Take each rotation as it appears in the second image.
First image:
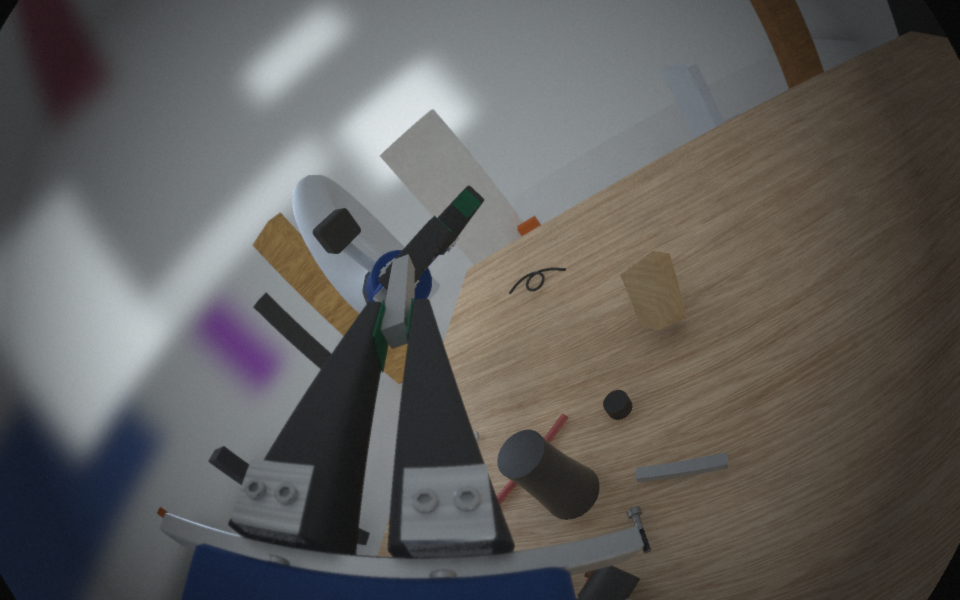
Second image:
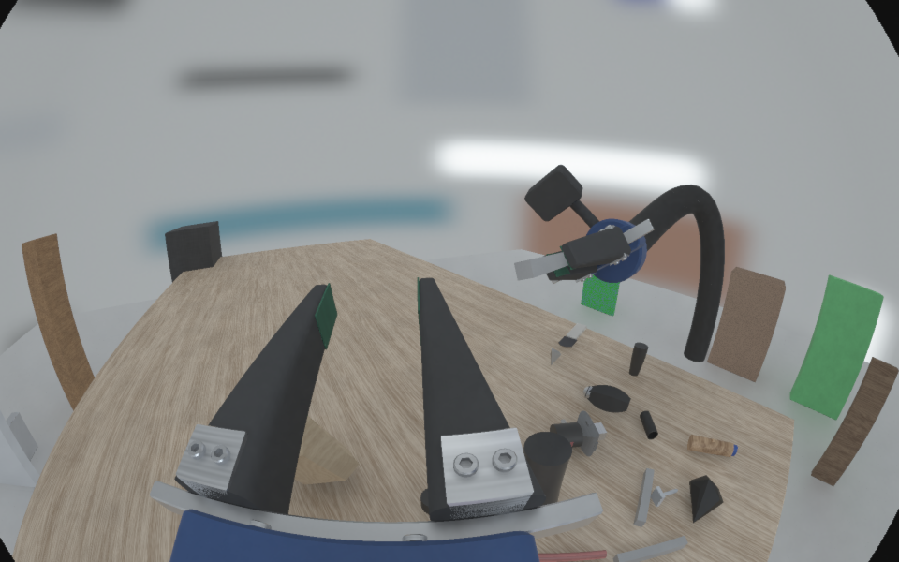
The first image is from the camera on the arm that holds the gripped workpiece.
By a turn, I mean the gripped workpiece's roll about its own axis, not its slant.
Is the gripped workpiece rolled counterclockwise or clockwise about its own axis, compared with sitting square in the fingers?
clockwise
